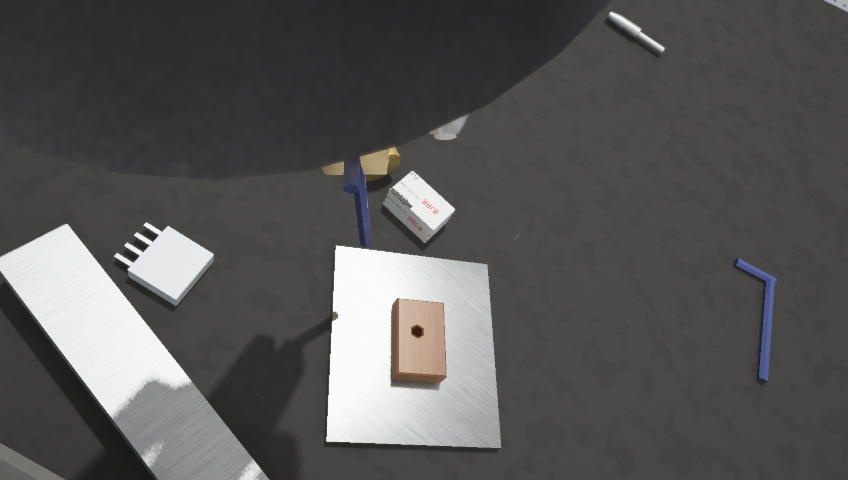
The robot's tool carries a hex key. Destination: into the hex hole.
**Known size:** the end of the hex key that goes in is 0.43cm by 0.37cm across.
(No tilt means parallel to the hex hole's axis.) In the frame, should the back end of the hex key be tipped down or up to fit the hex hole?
down

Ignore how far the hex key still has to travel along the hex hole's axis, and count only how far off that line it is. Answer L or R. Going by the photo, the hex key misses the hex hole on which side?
L

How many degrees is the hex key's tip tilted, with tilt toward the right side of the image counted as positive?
17°

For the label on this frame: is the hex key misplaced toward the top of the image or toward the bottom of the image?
Top
